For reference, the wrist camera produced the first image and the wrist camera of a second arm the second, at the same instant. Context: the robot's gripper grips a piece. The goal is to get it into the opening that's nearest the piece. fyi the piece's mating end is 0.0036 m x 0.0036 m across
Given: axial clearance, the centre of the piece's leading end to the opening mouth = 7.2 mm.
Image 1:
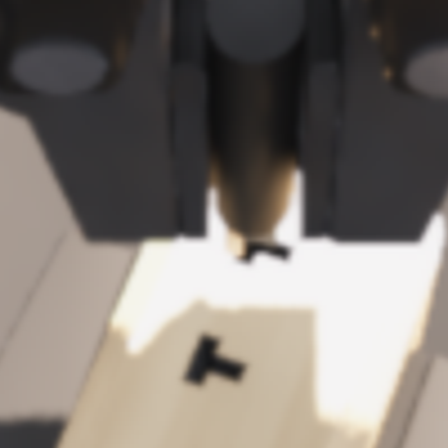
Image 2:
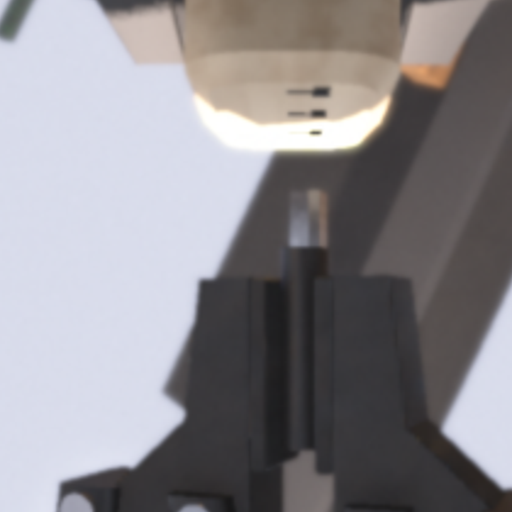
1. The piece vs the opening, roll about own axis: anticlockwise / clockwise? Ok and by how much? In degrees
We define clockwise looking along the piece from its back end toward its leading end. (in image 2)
14° anticlockwise
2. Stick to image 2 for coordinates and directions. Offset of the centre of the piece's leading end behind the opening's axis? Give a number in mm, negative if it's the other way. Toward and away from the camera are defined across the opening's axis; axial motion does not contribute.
-2.7
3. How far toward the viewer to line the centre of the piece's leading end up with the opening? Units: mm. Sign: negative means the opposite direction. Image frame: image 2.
-2.7
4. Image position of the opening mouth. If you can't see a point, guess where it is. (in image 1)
[266, 247]
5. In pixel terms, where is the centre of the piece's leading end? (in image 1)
[252, 234]
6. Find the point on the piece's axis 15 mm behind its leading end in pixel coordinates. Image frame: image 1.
[254, 127]
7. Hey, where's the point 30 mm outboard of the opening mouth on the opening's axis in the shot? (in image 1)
[271, 24]
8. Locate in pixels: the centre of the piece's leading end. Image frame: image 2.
[307, 192]
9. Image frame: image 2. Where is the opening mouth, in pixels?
[305, 132]
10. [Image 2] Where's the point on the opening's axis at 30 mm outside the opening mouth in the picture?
[305, 396]
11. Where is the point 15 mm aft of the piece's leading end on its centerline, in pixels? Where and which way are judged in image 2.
[306, 327]
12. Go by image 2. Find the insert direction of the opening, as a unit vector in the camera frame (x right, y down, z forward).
[0.00, -1.00, 0.00]
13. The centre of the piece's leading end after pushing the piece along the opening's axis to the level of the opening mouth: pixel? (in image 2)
[307, 128]
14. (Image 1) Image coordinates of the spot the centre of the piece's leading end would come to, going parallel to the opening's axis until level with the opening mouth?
[252, 278]
